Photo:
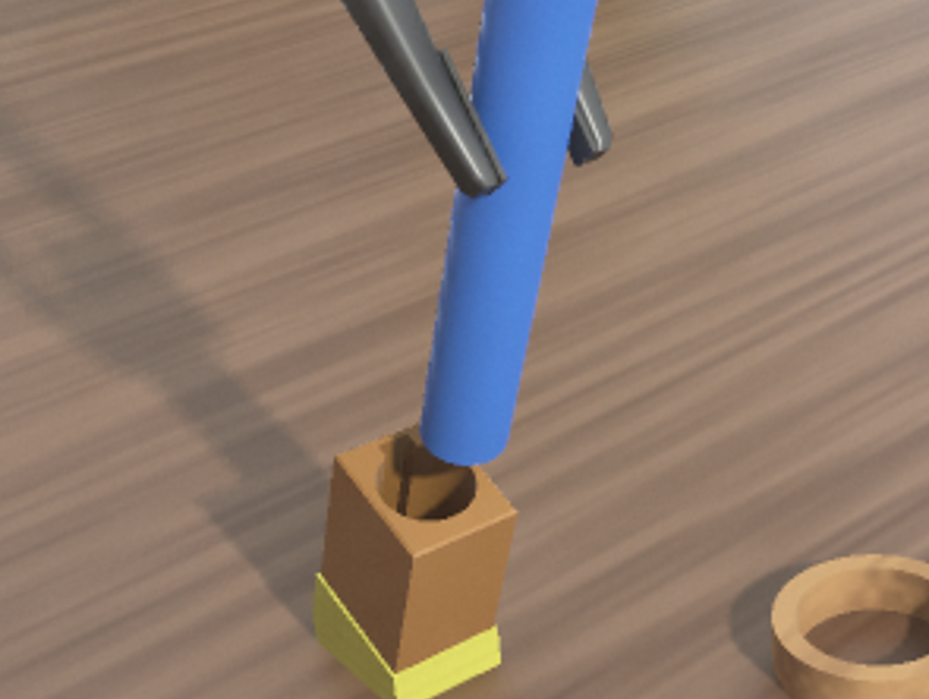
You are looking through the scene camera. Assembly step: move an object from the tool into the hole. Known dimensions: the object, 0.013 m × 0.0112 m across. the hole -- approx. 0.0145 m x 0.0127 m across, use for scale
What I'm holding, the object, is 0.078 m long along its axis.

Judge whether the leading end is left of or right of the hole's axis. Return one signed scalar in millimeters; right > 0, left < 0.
+3.6
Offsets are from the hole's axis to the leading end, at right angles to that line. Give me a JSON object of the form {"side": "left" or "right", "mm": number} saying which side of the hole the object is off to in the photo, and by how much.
{"side": "right", "mm": 3.6}
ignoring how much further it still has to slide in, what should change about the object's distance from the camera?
make it closer
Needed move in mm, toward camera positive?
3.6 mm
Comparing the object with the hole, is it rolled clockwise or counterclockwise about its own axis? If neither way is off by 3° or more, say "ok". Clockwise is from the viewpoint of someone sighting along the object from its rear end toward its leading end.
ok
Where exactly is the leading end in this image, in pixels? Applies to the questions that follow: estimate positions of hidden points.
(464, 432)
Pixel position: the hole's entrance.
(426, 482)
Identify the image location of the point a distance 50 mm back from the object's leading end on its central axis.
(517, 132)
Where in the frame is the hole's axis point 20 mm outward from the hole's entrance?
(443, 375)
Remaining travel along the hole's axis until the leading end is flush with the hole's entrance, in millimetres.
6.6 mm
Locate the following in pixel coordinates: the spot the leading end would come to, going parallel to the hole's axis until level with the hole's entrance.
(458, 465)
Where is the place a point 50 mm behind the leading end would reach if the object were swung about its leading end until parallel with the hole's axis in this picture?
(517, 130)
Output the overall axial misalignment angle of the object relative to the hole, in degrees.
0.5°
